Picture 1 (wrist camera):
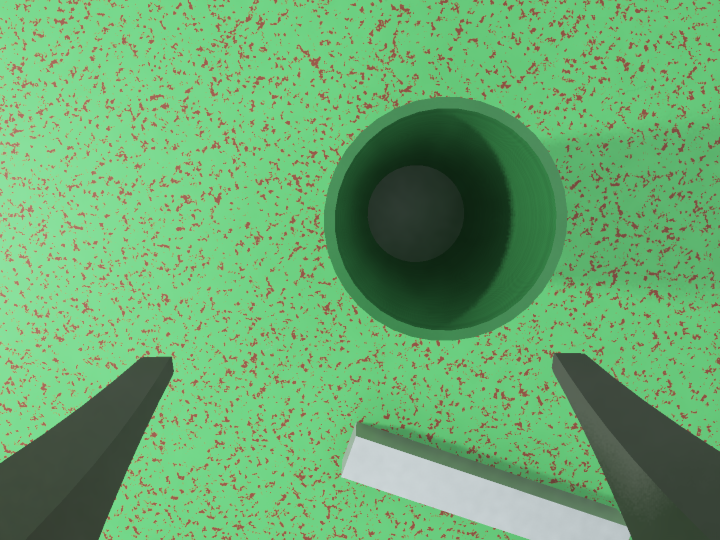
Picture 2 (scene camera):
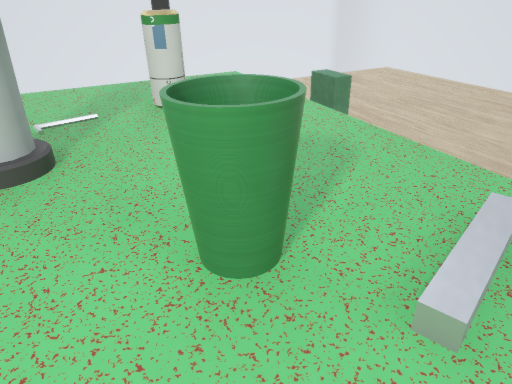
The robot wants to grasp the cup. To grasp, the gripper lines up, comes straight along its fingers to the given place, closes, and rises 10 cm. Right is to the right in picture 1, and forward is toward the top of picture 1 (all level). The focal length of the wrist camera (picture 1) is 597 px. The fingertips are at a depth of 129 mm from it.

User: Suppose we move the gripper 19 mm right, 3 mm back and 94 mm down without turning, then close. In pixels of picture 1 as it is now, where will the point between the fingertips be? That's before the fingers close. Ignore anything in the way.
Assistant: [411, 302]

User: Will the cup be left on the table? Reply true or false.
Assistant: true

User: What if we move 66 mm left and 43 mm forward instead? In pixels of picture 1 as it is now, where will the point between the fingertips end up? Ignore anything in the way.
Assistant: [45, 160]

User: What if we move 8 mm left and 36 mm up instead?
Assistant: [313, 423]

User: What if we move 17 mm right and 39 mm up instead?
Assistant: [477, 431]

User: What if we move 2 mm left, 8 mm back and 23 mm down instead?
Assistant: [353, 369]

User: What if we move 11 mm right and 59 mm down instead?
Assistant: [395, 311]

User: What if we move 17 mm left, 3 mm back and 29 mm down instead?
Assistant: [297, 341]
